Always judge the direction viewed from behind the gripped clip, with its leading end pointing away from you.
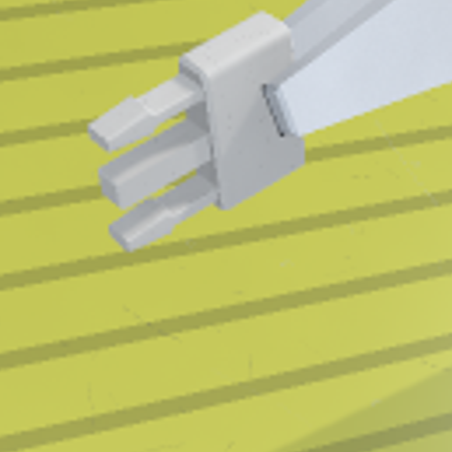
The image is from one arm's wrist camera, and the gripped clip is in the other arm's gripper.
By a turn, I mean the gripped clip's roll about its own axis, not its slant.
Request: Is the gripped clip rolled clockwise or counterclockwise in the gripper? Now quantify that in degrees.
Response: Counterclockwise, 25.9 deg
